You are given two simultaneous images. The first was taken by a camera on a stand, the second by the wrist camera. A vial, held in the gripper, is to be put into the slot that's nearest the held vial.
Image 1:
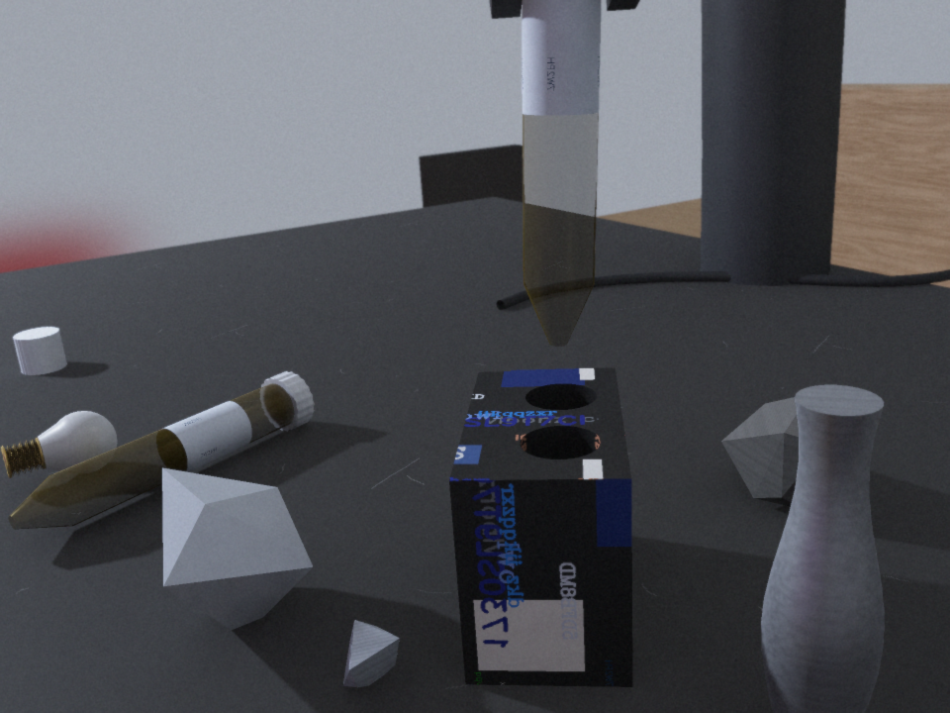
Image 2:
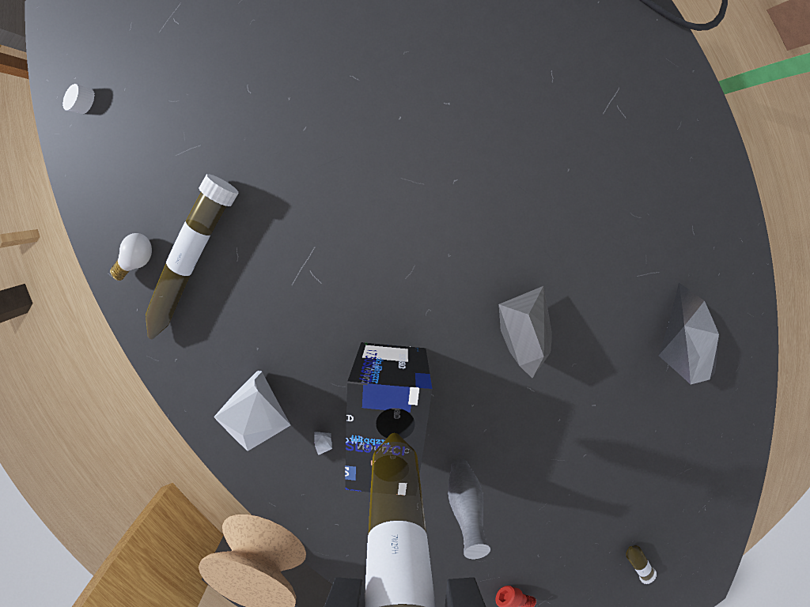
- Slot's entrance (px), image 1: (560, 396)
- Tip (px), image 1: (558, 343)
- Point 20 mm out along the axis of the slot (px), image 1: (558, 321)
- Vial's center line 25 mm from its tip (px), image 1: (559, 246)
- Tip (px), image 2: (394, 437)
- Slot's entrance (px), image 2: (395, 424)
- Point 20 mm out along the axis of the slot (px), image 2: (394, 450)
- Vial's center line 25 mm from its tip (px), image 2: (395, 474)
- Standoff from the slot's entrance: 13.4 mm
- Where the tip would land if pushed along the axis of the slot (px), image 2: (395, 420)
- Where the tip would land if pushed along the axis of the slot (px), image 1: (559, 393)
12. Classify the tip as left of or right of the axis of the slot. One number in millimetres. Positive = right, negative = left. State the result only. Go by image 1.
-0.2
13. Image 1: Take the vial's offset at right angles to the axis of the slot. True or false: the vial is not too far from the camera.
False
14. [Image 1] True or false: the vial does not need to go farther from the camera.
True
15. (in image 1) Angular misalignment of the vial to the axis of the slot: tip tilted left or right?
Left
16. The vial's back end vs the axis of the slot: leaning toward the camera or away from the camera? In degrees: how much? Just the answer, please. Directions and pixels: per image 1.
0°
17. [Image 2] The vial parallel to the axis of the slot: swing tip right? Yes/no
Yes
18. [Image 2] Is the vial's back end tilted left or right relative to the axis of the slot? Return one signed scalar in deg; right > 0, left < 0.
2
